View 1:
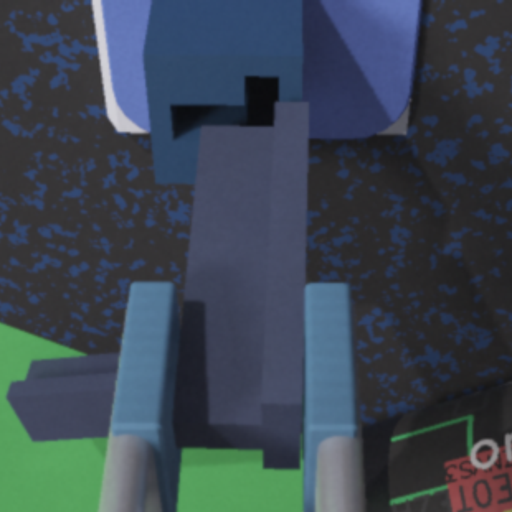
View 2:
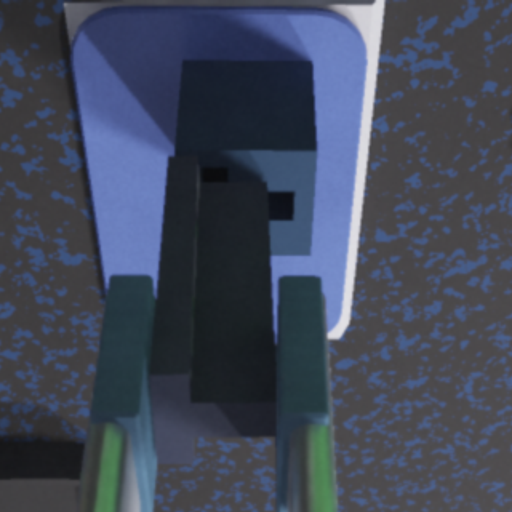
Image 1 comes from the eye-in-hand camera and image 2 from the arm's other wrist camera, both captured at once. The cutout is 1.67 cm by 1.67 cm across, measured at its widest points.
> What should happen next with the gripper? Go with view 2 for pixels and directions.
Swing the grasped peg's rear end 8 degrees away from the viewer, pivoting on its leading end. Shift the grasped peg 4.7 mm to the right and 2.4 mm away from the viewer. Then slide it straight in.
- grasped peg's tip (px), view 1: (255, 142)
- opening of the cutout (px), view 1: (225, 123)
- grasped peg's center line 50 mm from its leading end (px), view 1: (238, 410)
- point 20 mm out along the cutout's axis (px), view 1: (219, 204)
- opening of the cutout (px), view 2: (246, 205)
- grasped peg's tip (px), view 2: (218, 198)
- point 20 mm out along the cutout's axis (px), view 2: (244, 287)
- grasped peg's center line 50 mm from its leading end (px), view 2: (215, 399)
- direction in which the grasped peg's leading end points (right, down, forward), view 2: [-0.02, -0.68, 0.74]
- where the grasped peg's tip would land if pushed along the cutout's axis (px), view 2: (219, 193)
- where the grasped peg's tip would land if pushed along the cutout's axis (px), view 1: (255, 137)
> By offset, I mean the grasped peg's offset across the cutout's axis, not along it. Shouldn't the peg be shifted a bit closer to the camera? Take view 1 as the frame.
Yes
